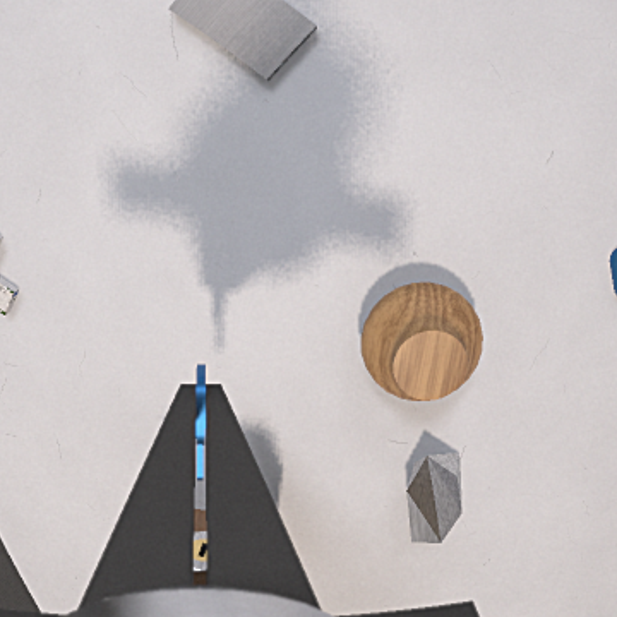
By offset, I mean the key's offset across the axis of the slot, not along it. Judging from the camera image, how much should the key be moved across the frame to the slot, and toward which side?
1.4 mm toward the right
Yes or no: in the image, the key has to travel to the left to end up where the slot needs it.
No
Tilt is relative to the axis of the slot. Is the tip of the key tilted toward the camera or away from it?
toward
